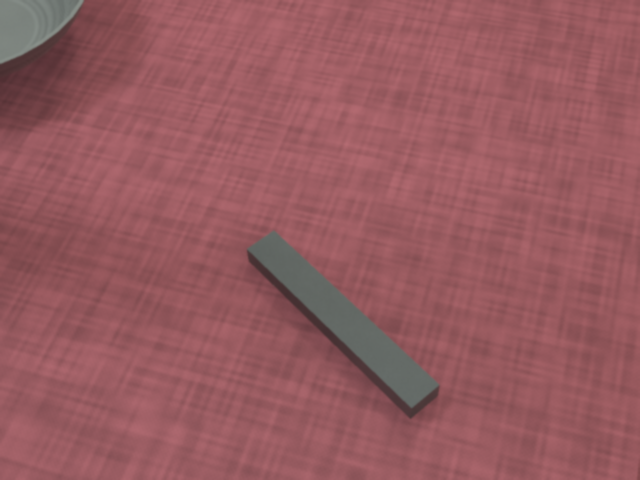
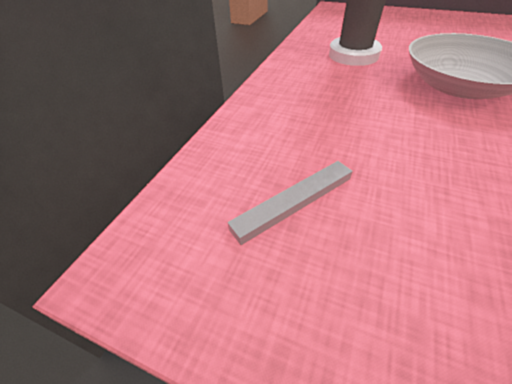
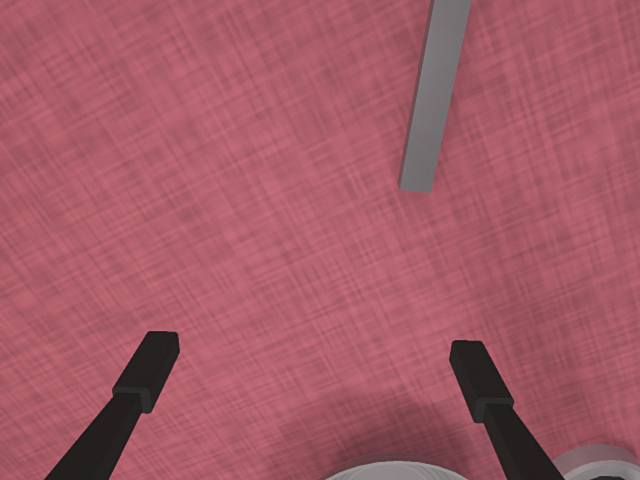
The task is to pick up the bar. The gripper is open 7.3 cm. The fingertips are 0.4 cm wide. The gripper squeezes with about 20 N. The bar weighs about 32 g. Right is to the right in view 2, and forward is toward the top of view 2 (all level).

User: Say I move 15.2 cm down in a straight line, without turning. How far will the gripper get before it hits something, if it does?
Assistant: All the way
